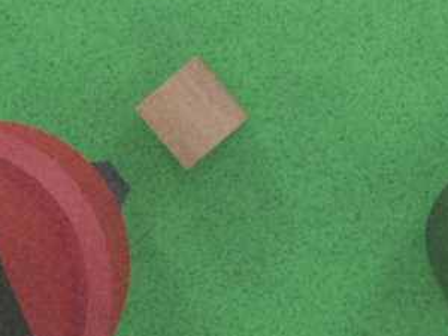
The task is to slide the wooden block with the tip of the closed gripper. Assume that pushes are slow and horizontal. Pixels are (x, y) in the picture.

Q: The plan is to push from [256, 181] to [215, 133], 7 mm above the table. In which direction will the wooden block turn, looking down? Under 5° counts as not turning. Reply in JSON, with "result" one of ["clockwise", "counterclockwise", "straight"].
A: {"result": "straight"}
